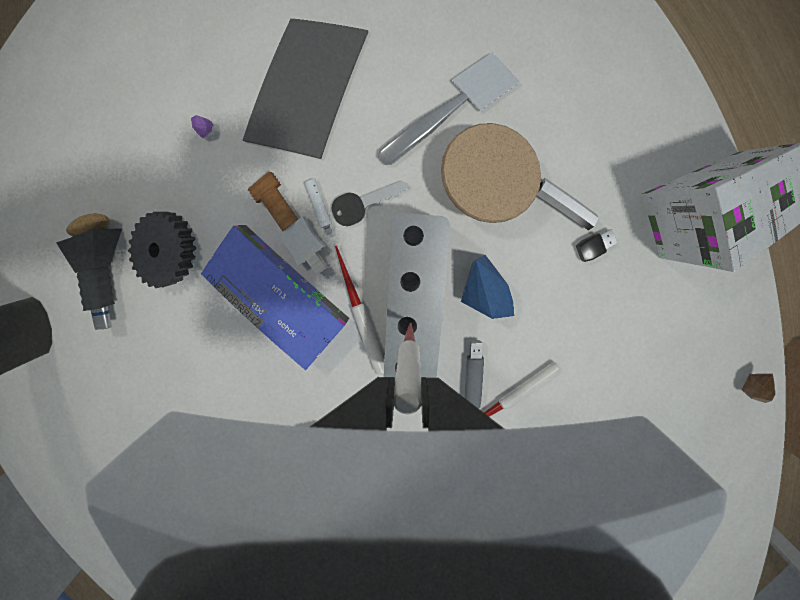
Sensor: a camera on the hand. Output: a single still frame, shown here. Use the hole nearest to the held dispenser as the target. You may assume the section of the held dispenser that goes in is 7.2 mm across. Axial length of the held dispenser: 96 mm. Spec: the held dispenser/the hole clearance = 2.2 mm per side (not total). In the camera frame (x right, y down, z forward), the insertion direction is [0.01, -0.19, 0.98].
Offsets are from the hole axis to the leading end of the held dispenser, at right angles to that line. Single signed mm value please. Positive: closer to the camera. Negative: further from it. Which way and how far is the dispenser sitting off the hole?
3.2

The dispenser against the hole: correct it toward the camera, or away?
away

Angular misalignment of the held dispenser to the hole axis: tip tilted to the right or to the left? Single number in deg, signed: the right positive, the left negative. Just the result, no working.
+1

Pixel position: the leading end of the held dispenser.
(410, 324)

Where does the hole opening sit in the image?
(407, 326)

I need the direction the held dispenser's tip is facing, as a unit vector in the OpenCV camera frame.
[0.02, -0.19, 0.98]

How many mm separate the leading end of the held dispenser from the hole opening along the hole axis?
7.1 mm
